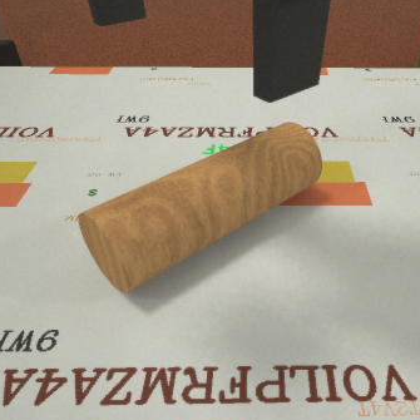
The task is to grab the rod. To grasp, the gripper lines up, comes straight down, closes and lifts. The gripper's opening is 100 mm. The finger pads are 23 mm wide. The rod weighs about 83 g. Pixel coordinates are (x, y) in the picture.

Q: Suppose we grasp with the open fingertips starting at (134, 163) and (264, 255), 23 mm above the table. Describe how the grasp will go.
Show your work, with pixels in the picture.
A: Way in: clear.
The fingers overlap it by 16 mm from their tips.
Width at the pads: 36 mm
Once gripped, the pads press on it about 15° from head-on.
Weight: about 83 g
Center of mass: (213, 197), 14 mm horizontally from the middle of where it's gripped
The pads can hold that.
Answer: It's held firmly, and lifts cleanly.
